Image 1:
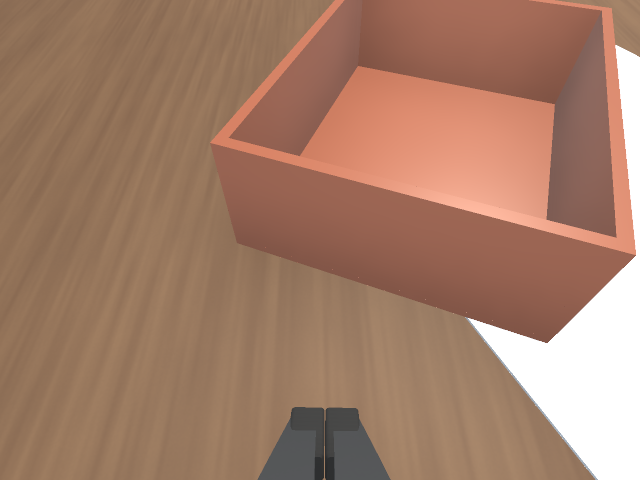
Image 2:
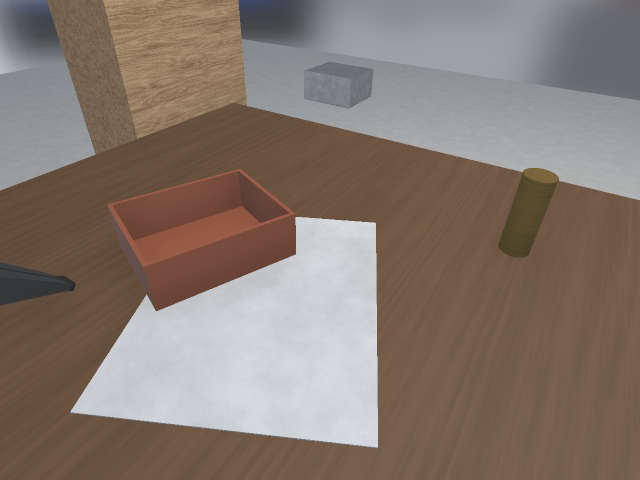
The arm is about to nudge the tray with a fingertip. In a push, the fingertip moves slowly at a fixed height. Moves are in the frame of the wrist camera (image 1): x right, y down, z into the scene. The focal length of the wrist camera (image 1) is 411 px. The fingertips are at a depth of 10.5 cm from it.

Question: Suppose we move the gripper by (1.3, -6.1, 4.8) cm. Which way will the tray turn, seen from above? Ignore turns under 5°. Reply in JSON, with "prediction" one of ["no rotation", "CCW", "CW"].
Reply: {"prediction": "CW"}

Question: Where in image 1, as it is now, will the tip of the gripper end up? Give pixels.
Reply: (358, 198)

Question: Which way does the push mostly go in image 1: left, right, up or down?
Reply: up

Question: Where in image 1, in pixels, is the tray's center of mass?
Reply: (430, 133)

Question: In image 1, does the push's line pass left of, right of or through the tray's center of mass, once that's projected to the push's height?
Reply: Left of it

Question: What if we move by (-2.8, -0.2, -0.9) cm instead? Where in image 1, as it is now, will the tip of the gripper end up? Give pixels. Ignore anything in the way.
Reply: (204, 427)

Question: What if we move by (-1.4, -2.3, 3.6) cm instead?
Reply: (282, 305)

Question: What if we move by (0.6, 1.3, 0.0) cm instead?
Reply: (346, 469)
